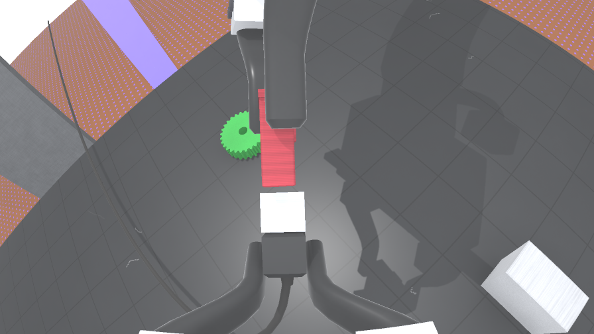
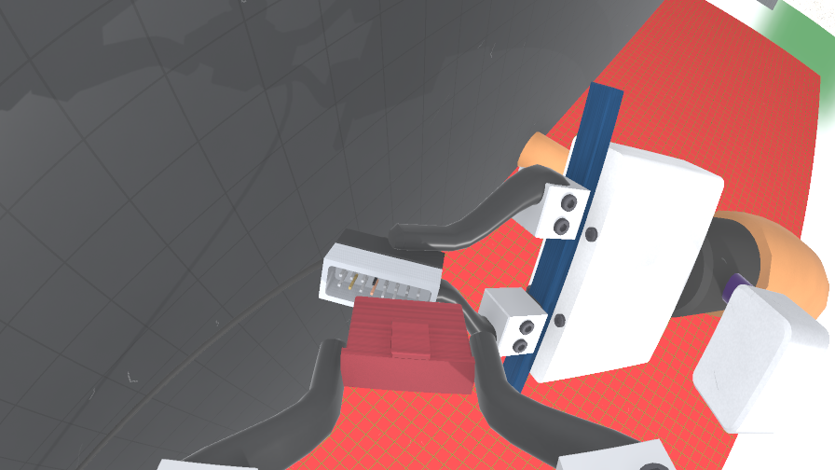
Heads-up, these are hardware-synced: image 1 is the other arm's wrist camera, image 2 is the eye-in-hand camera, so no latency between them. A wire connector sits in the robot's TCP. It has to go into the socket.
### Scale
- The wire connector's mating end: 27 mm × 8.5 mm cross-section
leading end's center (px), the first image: (276, 181)
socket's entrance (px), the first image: (284, 192)
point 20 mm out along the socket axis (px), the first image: (282, 130)
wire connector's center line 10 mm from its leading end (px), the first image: (275, 146)
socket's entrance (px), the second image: (376, 293)
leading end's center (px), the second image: (407, 313)
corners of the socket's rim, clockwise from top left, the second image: (328, 265), (432, 291), (424, 320), (324, 294)
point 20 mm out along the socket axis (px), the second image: (359, 334)
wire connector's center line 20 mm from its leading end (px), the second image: (408, 362)
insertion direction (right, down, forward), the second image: [0.11, -0.35, 0.93]
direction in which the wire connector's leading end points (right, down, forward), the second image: [-0.03, -0.39, 0.92]
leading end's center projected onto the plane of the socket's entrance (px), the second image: (409, 307)
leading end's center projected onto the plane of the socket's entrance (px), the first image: (276, 192)
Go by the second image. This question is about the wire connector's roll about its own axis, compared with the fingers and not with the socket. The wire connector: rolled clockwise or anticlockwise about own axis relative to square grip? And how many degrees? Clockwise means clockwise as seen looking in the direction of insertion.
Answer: clockwise, 8.5°
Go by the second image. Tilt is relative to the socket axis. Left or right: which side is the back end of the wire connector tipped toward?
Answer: Right
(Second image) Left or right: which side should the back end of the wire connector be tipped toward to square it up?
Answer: Left
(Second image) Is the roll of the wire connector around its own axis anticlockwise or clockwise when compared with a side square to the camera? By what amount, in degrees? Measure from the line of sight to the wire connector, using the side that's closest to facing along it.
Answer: clockwise, 5.9°
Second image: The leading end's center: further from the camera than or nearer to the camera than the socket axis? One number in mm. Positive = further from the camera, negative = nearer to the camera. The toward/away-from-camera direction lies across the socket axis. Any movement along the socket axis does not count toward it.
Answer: 1.0
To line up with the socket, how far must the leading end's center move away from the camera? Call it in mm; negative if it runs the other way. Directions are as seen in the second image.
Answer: -1.0
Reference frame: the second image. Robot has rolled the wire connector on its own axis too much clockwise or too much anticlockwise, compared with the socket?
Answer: anticlockwise
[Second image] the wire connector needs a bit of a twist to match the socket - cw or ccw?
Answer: cw
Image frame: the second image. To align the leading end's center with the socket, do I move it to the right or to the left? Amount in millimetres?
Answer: left, 9.1 mm
